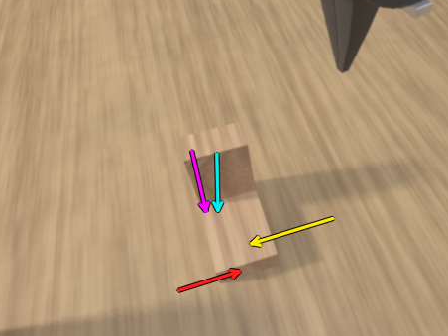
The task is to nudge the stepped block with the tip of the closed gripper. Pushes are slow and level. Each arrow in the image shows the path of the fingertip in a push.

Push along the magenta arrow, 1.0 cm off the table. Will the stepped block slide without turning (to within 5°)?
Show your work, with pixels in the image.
The push goes from (192, 151) to (205, 211).
In the image, it goes mostly down.
The center of mass is at (228, 196). Projected to the push's height, it's at (231, 208).
The push's line passes left of the center of mass.
Pushing down, left of the center of mass, turns it counterclockwise.
Answer: No
